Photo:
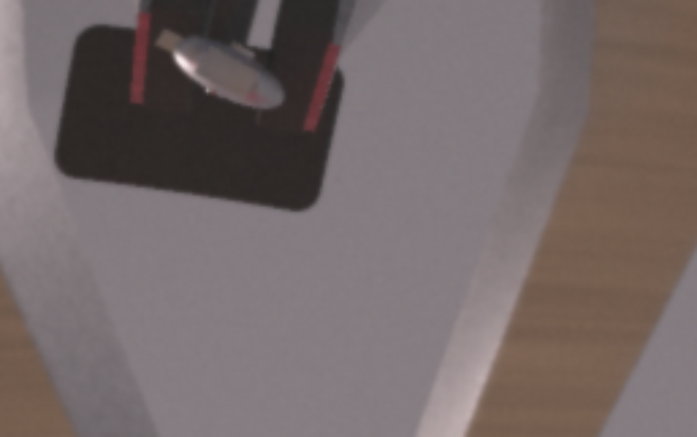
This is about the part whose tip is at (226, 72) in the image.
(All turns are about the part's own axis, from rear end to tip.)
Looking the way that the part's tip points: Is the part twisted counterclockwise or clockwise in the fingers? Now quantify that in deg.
20° counterclockwise

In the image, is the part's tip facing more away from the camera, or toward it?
Toward

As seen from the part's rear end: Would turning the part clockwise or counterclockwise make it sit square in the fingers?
Clockwise
